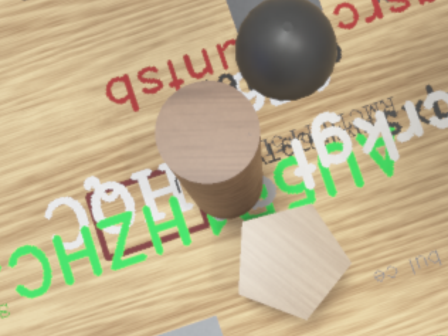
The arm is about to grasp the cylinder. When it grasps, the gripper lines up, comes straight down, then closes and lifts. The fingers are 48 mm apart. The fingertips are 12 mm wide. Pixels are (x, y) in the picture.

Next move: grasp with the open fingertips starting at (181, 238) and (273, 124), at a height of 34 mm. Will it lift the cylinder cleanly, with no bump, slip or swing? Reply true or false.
true
